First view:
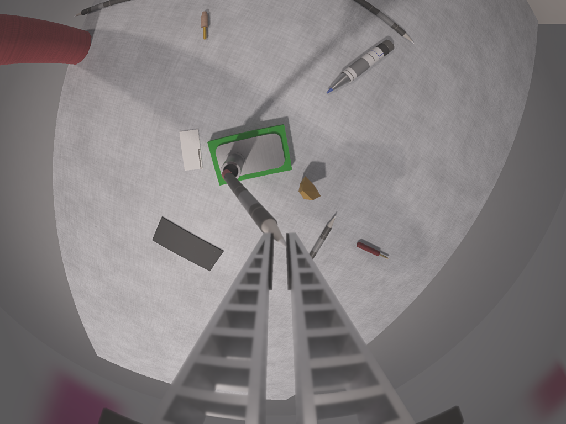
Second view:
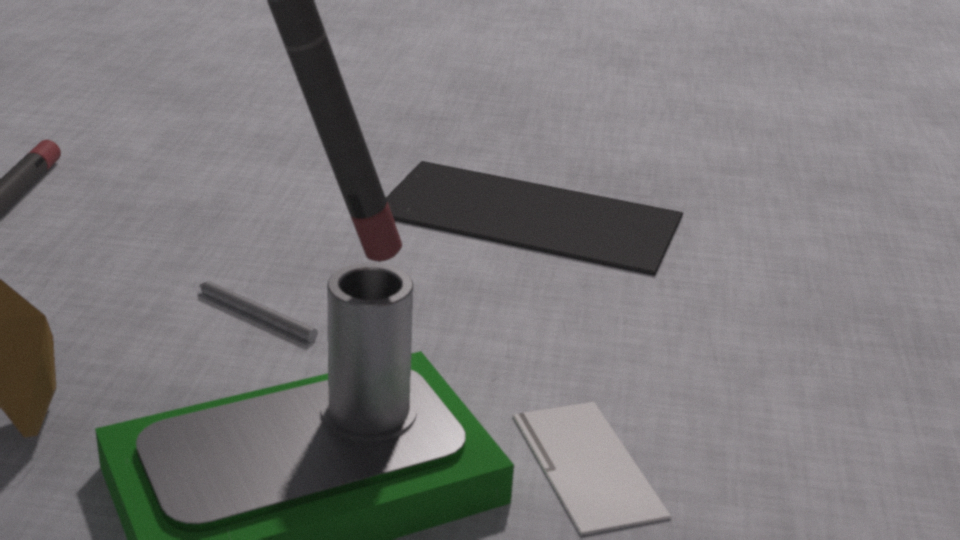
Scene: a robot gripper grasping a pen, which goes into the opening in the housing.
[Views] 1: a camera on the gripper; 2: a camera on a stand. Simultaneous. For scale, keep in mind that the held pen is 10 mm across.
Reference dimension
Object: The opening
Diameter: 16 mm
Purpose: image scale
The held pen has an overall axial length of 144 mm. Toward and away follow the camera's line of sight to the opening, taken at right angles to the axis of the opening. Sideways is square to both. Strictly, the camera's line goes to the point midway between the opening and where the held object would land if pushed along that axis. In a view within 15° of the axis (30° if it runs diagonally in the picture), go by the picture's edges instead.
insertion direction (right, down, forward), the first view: [-0.10, -0.45, 0.89]

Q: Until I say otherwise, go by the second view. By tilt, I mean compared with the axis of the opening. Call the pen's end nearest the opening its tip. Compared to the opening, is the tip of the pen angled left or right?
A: Right.

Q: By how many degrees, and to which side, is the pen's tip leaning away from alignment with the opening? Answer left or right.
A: 18 degrees, right
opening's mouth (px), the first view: (230, 171)
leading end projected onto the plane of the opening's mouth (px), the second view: (384, 281)
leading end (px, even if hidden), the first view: (226, 174)
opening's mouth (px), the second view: (370, 283)
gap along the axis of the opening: 8.8 mm
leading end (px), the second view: (384, 252)
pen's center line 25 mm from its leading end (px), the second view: (354, 172)
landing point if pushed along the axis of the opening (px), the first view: (227, 171)

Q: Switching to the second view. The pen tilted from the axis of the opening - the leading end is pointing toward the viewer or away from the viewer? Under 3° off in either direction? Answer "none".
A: away

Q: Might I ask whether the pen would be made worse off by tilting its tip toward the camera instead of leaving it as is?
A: No
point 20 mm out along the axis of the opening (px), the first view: (228, 177)
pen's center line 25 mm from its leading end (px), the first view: (231, 180)

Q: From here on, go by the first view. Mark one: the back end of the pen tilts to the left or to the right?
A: right

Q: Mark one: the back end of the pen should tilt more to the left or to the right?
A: left
